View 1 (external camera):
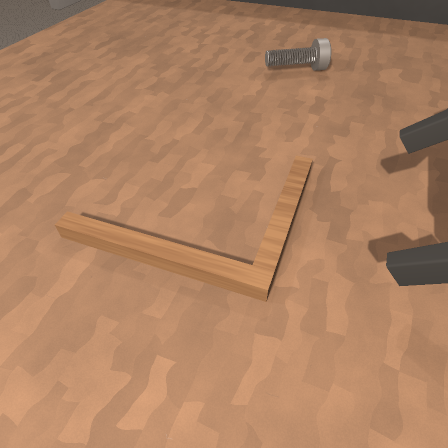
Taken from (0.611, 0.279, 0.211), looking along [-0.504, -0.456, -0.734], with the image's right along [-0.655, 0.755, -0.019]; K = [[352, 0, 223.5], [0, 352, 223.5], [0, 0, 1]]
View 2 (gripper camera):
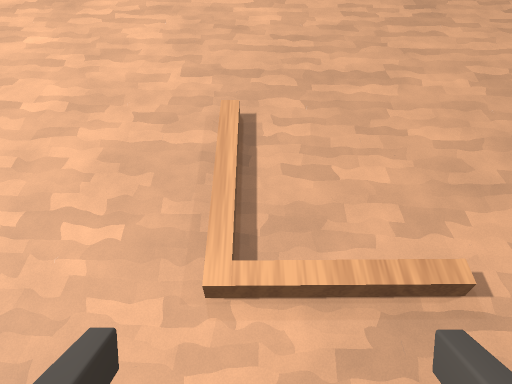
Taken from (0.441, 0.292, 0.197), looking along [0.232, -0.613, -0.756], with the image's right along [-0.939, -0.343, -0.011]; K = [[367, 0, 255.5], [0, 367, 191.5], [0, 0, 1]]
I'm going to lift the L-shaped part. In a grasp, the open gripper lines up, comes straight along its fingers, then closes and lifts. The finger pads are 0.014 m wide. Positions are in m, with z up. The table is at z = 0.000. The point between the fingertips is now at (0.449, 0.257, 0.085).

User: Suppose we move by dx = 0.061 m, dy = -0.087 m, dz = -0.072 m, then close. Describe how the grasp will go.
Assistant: It's held firmly, and lifts cleanly.
